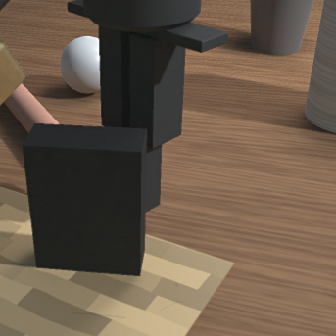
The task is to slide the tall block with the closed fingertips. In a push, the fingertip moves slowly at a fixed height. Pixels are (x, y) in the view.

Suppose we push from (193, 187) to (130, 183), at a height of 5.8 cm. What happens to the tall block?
It slides along with almost no turn.
